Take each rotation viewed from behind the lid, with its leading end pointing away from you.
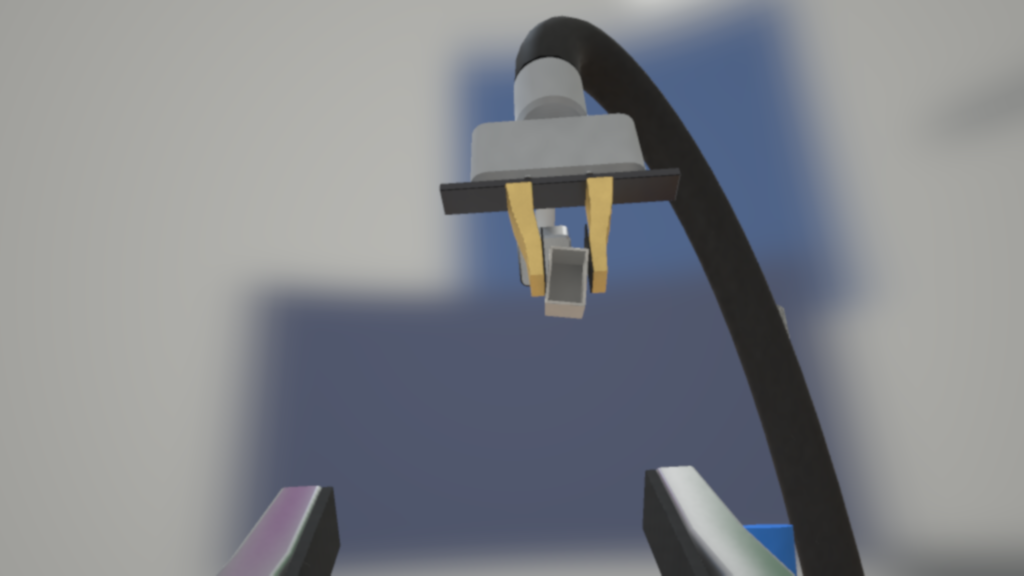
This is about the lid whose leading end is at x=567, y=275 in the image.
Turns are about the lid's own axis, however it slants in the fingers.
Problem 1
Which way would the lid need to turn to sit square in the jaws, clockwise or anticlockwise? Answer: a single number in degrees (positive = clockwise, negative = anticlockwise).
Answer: 9
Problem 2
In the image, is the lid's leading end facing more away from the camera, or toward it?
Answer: toward
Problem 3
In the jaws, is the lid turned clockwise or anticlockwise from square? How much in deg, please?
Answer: anticlockwise, 9 degrees
